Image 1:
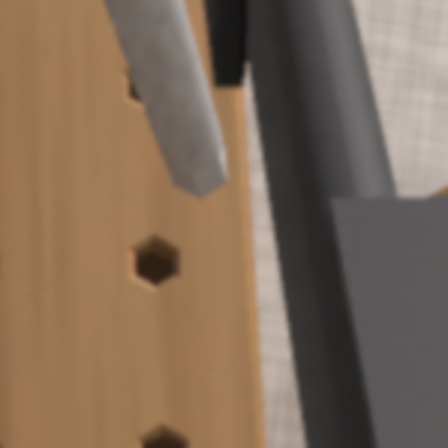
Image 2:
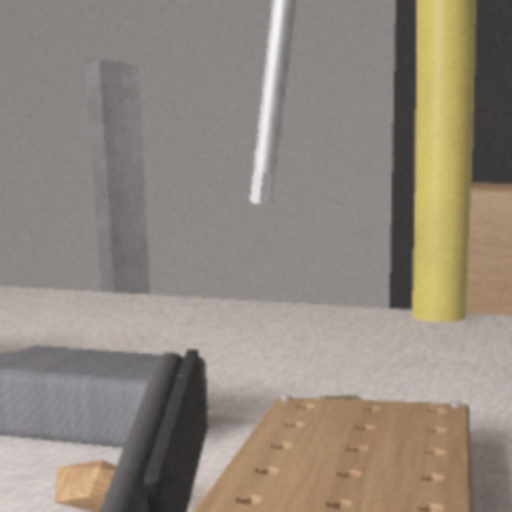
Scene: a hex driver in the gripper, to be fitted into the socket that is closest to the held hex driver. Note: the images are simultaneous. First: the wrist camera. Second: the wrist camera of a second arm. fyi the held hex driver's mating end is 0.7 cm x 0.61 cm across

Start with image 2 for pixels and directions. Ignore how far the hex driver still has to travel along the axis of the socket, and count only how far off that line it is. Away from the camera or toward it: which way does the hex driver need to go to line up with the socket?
toward
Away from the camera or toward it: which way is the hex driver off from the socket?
away
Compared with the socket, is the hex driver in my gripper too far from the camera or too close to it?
It's too far from the camera.
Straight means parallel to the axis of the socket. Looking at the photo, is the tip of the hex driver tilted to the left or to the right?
To the left.
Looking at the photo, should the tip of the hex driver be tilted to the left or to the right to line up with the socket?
To the right.
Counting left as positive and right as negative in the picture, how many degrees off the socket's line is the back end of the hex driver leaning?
-7.9°
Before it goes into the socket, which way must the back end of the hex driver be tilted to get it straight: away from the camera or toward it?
The back end must be tilted 6.1° away from the camera.
